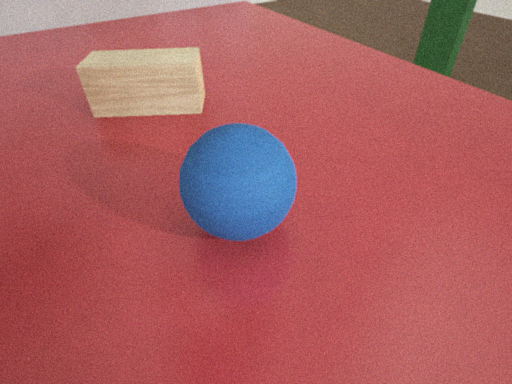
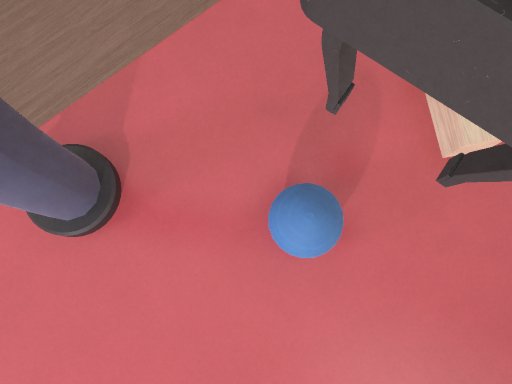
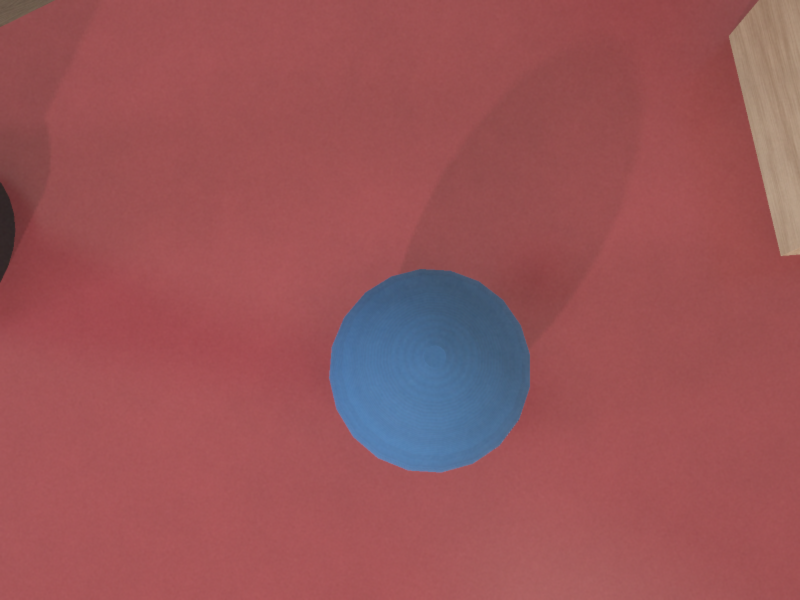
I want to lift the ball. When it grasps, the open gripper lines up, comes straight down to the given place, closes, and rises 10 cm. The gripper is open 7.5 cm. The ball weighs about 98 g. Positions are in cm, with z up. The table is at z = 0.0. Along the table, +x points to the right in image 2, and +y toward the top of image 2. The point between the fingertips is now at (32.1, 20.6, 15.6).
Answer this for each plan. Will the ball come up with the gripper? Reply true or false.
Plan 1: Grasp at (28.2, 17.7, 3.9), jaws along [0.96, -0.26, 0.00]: true
